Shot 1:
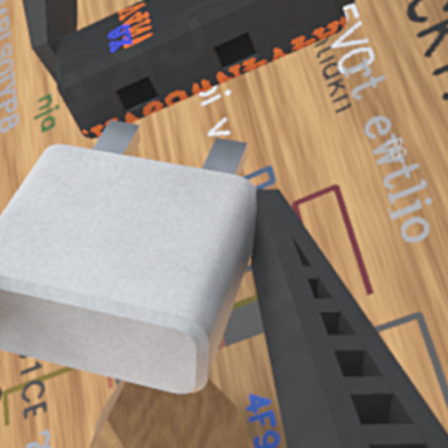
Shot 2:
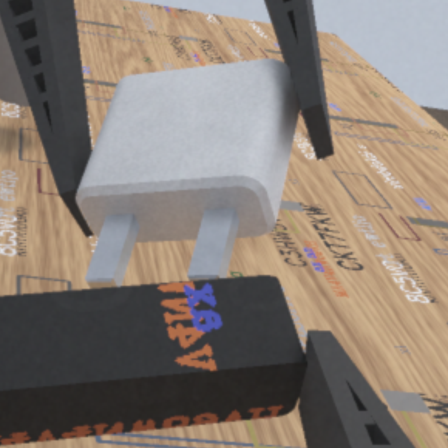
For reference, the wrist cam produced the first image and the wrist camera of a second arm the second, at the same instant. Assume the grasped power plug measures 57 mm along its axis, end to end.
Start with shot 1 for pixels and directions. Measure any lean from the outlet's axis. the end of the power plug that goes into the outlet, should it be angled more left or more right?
left
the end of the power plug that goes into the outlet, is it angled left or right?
right
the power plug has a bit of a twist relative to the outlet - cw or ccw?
cw
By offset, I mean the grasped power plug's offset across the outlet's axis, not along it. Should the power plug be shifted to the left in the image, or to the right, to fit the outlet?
It should be shifted to the right.
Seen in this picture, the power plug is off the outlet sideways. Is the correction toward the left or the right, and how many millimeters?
Toward the right, 5 mm
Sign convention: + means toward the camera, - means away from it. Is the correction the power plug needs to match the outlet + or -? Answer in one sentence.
The correction is +.
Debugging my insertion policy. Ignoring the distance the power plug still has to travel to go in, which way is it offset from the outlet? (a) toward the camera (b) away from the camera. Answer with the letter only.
b
